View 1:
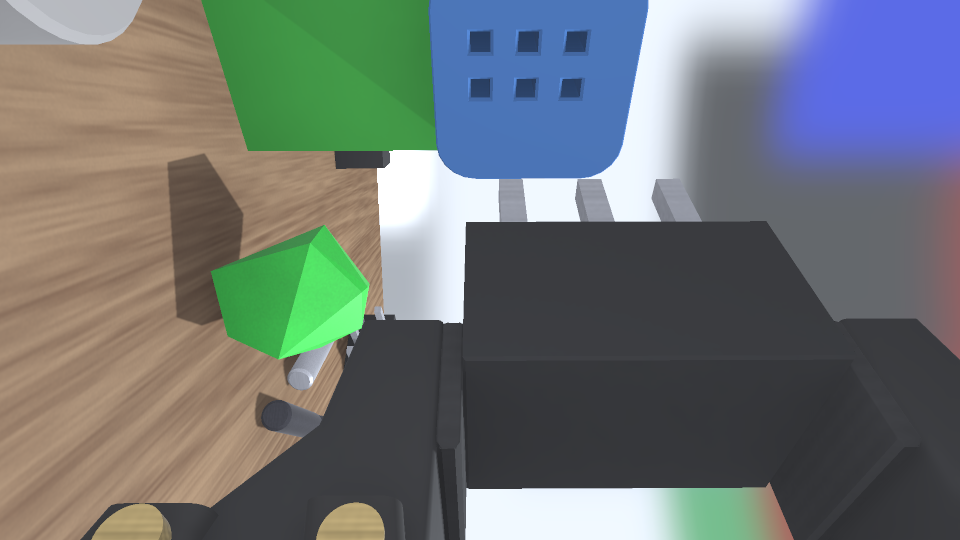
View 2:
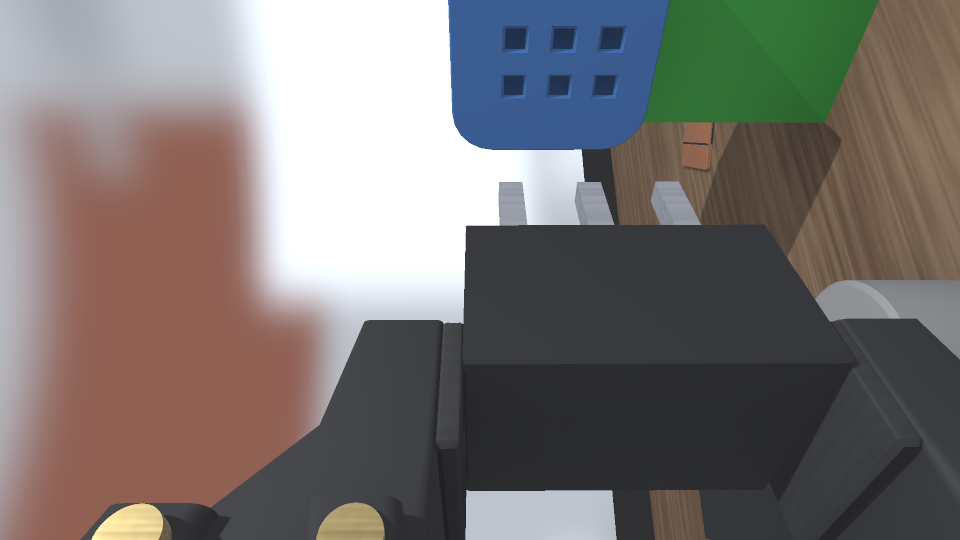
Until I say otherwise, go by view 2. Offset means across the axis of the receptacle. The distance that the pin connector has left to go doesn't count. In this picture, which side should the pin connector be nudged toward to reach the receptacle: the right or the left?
It should be nudged toward the right.
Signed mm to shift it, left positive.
-4.3 mm
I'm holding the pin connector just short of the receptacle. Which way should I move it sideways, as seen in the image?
Right.
